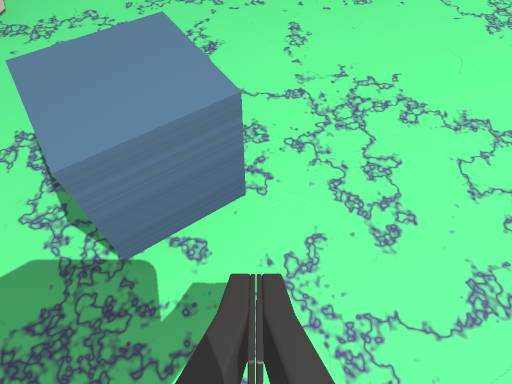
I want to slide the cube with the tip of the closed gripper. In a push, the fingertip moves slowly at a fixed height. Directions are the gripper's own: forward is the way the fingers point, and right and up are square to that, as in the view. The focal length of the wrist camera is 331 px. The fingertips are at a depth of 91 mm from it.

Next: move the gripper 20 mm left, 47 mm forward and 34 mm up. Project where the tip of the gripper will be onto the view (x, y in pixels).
(202, 140)

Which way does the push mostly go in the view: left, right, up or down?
up

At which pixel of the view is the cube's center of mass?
(143, 137)

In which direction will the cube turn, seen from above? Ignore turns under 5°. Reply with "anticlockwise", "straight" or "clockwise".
anticlockwise
